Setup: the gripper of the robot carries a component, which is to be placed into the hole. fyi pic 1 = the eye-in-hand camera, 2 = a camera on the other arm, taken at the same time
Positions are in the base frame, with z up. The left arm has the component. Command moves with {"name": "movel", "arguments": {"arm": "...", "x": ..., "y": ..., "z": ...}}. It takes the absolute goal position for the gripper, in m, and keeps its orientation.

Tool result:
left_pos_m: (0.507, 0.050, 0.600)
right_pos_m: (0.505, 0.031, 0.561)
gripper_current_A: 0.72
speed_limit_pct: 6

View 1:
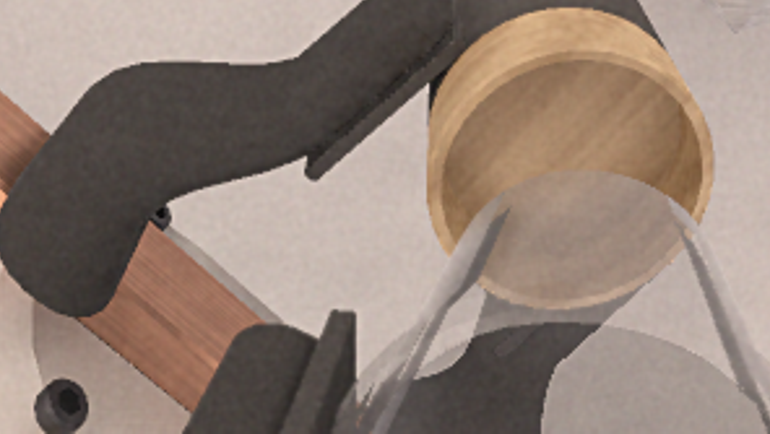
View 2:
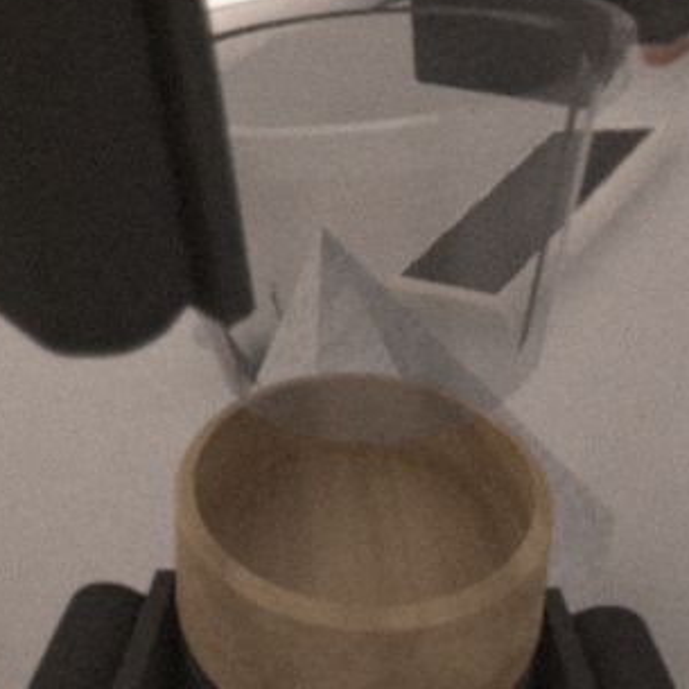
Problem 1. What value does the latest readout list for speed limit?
6%
